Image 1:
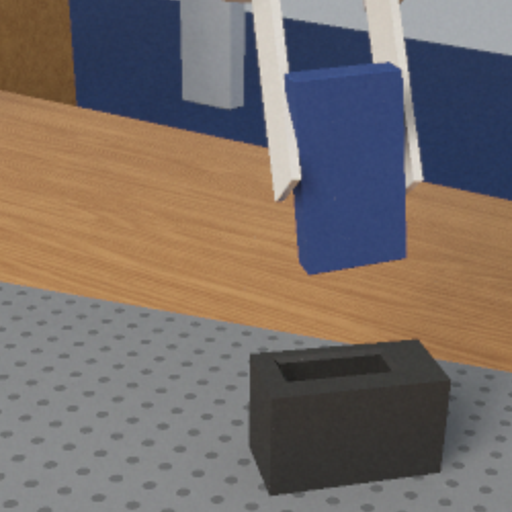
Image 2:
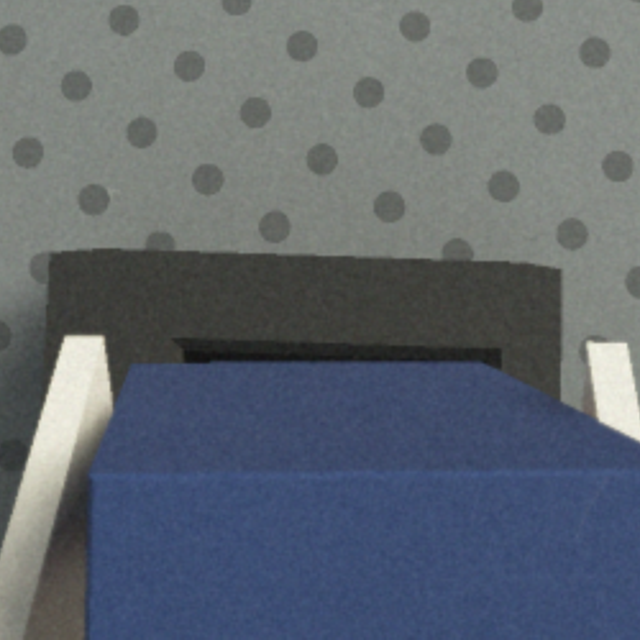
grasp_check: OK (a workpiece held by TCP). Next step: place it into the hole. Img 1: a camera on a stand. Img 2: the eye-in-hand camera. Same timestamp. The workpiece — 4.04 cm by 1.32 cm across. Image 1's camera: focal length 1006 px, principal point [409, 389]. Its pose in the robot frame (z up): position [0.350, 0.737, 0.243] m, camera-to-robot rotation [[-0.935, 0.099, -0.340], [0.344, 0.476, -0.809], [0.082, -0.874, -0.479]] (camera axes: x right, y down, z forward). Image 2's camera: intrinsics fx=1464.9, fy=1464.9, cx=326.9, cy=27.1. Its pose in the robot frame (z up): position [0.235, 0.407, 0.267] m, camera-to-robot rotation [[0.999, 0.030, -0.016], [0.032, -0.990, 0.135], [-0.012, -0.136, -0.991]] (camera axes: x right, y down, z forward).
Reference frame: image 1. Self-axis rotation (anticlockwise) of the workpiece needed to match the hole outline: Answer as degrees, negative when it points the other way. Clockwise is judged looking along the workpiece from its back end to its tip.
-1.4
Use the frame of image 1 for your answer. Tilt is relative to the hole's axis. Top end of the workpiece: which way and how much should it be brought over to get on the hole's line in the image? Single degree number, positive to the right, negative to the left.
5.8°
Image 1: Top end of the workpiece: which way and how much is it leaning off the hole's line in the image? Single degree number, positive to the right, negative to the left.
-5.8°
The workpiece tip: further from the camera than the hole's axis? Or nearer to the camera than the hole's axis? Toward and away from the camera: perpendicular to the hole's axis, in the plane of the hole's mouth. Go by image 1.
nearer
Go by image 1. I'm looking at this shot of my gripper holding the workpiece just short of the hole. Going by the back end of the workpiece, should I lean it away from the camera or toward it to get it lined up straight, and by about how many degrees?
Away from the camera, 1.7°
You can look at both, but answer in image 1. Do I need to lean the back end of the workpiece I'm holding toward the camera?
No.
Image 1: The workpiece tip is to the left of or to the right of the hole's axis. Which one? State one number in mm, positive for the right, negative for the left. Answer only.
4.3
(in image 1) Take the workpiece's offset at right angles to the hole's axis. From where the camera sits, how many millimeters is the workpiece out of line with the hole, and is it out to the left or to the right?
4.3 mm, to the right
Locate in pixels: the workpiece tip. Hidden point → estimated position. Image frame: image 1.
[352, 261]
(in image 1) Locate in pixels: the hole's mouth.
[336, 364]
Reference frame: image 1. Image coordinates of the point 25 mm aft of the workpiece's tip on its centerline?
[349, 200]
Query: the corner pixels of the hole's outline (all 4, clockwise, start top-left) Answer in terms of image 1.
[279, 359], [380, 350], [394, 369], [289, 379]
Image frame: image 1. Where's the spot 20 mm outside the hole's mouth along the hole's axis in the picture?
[338, 321]
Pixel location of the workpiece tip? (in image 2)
[308, 421]
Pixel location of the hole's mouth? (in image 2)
[332, 419]
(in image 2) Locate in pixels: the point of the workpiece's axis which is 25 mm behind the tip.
[328, 456]
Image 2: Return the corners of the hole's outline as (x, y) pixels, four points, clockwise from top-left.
[182, 351], [487, 362], [485, 488], [176, 477]
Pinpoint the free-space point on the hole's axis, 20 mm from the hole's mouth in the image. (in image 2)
[331, 438]
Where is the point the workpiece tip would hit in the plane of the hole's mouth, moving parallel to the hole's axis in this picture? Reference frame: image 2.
[316, 378]
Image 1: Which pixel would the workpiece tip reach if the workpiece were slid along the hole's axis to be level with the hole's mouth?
[346, 370]
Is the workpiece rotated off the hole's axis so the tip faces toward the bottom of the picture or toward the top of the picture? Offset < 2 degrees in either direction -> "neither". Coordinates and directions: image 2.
neither
